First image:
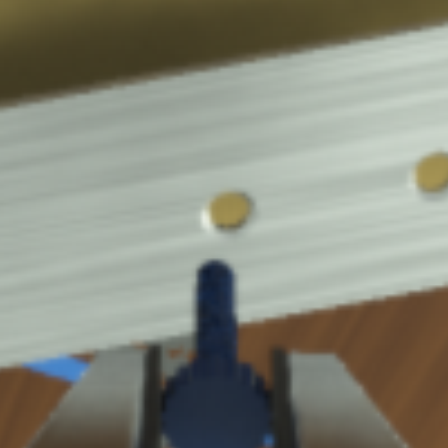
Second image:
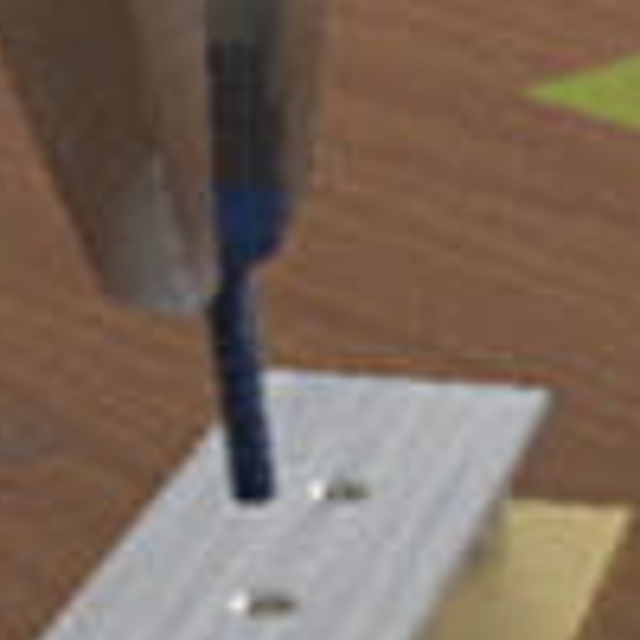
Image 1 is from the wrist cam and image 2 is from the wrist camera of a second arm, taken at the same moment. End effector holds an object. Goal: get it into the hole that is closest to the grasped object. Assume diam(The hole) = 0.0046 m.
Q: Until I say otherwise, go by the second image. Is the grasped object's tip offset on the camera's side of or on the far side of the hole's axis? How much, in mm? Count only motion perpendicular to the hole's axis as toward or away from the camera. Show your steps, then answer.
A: The second image: tip at [254, 495], hole at [267, 602]
The first image: tip at [215, 276], hole at [229, 215]
Let g be the gap along the axis, d the offset away from the second image's camera, and s the offset to the right in the second image
s ≈ -0.4 mm
In the second image it looks 8.9 mm out along the axis: 0.88 g + 0.47 d = 8.9
In the first image it looks -3.0 mm across the axis (right is positive): 0.96 d + 0.26 s = -3.0
Solving: g = 11.7 mm, d = -3.0 mm
=> Camera's side, 3.0 mm

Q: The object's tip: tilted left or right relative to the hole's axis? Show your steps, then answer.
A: Tip at [254, 495]
20 mm back along its center line: [225, 281]
If it were straight, that would be at [238, 271]
The difference has a component of 12.9 px left
At about 12.6 px/mm, that's 12.9 / 12.6 = 1.0 mm
Its rear end leans asin(1.0 / 20) = 3° that way, so its tip points right
=> Right

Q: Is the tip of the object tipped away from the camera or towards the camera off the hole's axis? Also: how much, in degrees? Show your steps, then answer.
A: If it were straight, the object would be seen about 64° from end-on
It's seen about 59° from end-on
Its rear end leans 64 - 59 = 5° towards the camera, so its tip points away from the camera
=> Away, 5 degrees
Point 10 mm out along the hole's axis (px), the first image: [241, 258]
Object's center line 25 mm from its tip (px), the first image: [216, 414]
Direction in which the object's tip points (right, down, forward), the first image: [0.03, -0.51, 0.86]
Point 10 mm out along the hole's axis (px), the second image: [259, 497]
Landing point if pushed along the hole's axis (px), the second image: [263, 618]
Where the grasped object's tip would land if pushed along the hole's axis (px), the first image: [204, 225]

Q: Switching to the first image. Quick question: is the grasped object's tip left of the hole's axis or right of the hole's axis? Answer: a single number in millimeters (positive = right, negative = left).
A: -2.9
